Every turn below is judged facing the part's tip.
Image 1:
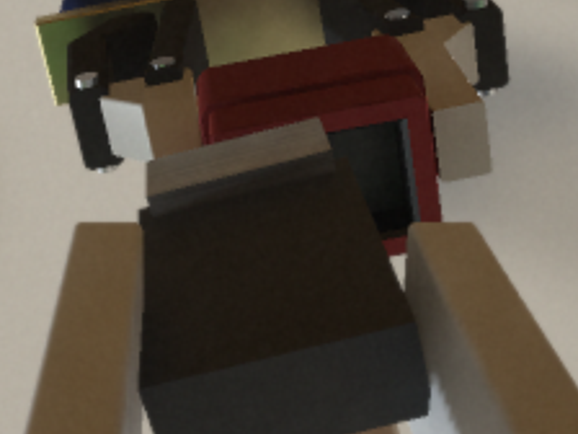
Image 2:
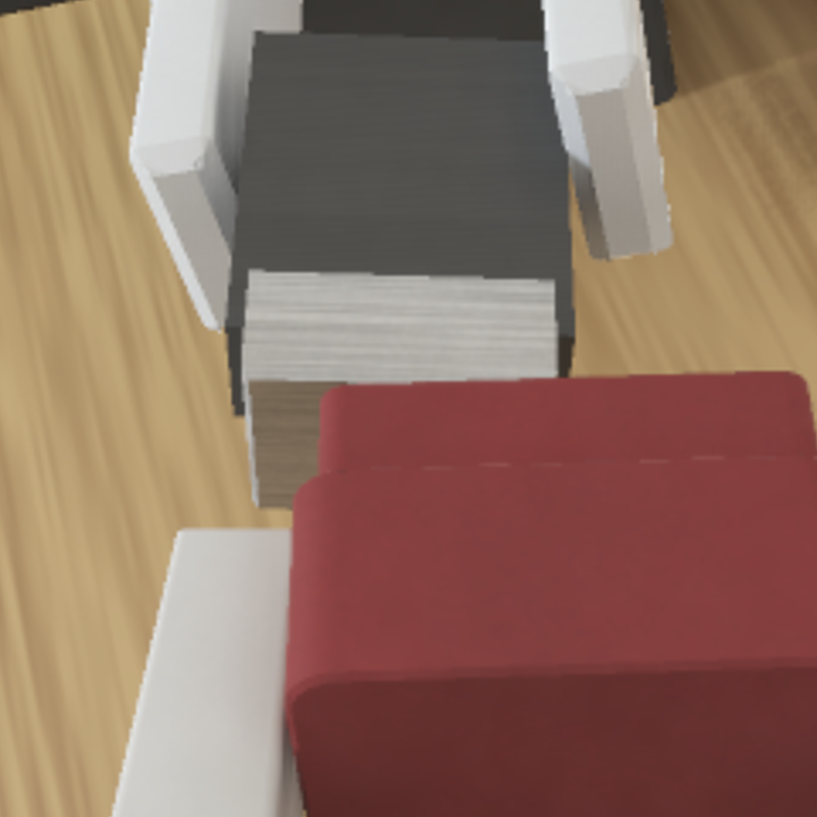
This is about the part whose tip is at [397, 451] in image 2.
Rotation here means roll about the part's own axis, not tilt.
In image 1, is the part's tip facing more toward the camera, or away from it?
away
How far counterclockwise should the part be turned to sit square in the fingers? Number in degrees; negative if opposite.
15
